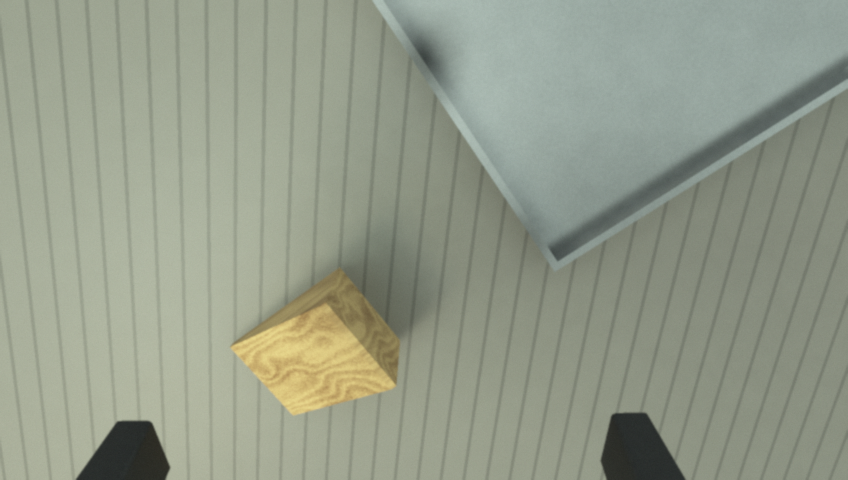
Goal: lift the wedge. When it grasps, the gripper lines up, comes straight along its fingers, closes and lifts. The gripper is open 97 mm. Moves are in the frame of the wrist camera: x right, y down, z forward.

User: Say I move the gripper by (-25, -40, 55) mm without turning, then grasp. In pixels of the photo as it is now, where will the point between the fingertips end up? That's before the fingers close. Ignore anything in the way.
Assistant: (317, 254)

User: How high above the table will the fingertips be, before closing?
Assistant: 10 mm

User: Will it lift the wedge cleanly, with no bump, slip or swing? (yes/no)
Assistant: no

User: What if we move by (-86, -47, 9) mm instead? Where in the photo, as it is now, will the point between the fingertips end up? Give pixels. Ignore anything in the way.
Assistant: (21, 229)

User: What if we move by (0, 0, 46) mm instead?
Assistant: (395, 386)

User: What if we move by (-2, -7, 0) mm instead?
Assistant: (373, 408)

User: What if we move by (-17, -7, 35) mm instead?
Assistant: (333, 372)
